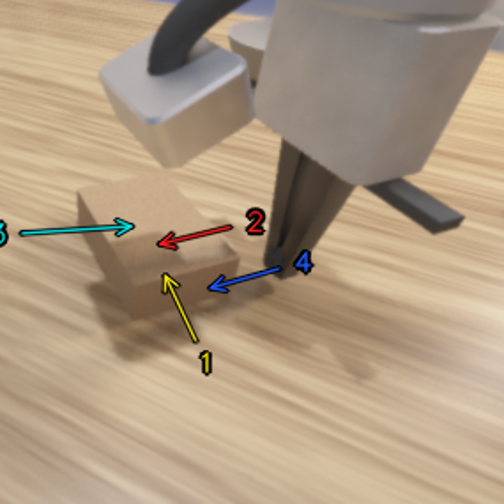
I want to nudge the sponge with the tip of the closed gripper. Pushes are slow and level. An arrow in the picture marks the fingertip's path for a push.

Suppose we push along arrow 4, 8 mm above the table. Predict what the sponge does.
It slides, and turns clockwise by about 15° (seen from above).
